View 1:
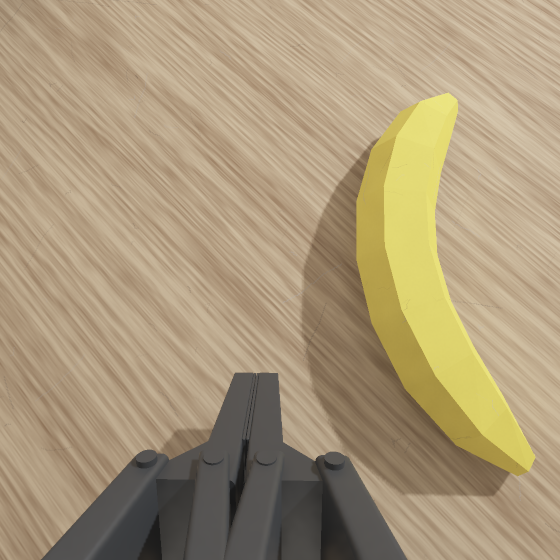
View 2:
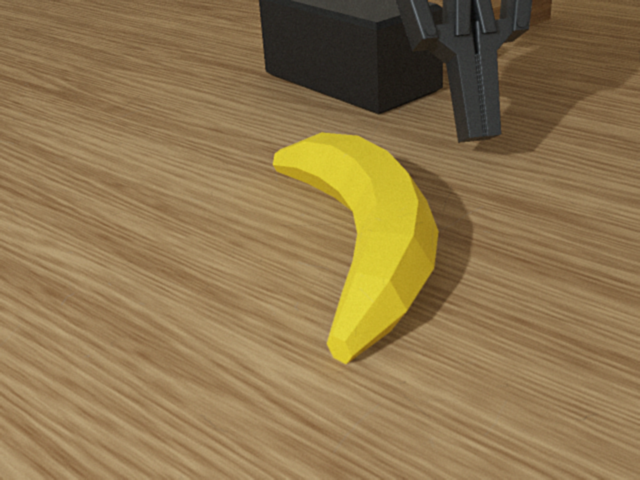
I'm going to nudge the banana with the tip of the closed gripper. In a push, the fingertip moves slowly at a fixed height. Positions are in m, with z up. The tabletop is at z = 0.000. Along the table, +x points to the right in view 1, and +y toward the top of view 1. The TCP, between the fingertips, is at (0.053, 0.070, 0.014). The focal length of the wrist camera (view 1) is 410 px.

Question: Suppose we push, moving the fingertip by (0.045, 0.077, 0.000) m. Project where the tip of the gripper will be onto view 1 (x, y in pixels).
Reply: (373, 200)

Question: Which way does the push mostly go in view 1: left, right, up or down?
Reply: up

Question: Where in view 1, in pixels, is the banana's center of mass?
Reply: (418, 257)

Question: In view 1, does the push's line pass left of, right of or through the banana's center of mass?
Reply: Left of it

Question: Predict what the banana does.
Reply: It slides, and turns clockwise by about 15° (seen from above).

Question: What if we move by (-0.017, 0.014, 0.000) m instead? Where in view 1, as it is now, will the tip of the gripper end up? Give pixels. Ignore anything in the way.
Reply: (209, 361)
